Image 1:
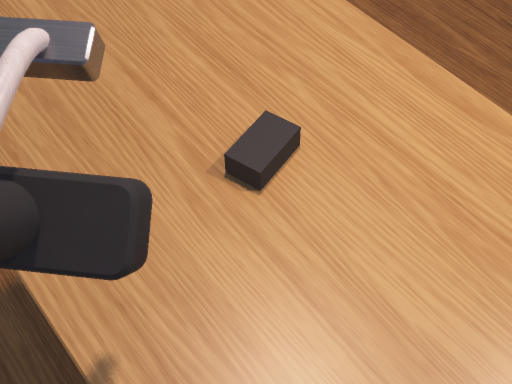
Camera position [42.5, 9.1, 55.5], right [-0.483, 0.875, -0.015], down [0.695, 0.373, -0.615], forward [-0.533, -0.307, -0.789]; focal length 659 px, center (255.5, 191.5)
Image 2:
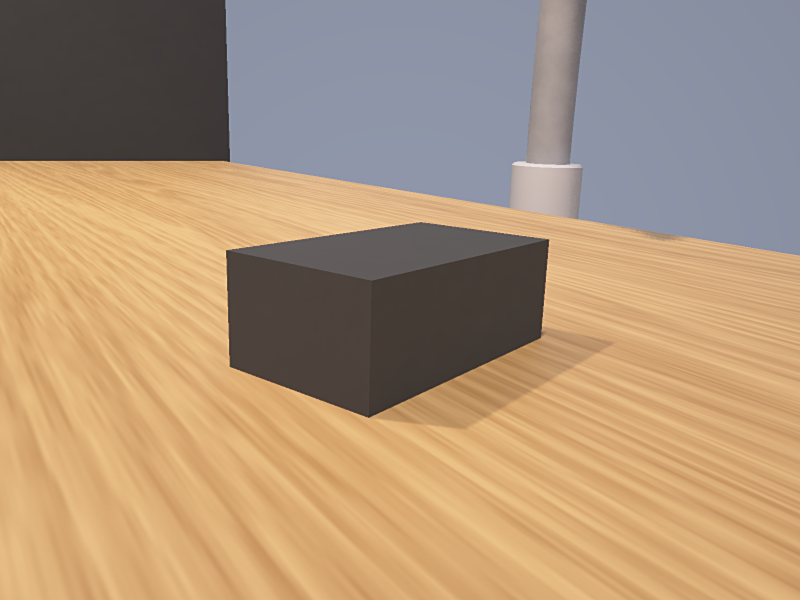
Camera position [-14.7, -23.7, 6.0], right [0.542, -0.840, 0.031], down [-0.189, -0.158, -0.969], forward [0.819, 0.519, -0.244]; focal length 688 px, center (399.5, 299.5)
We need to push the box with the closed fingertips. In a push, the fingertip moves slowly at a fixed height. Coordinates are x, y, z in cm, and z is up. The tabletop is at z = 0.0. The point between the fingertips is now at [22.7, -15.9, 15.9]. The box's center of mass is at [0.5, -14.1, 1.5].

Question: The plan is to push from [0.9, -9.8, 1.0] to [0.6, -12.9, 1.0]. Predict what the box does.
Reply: It slides along with almost no turn.
